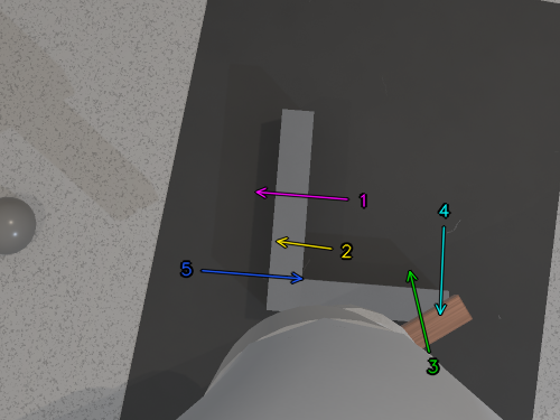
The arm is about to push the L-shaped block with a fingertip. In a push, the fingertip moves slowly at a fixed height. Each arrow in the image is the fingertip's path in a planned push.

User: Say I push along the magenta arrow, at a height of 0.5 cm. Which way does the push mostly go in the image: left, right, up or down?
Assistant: left

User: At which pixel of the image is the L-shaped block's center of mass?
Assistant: [323, 247]

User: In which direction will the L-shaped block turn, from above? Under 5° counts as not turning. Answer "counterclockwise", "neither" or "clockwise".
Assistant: counterclockwise
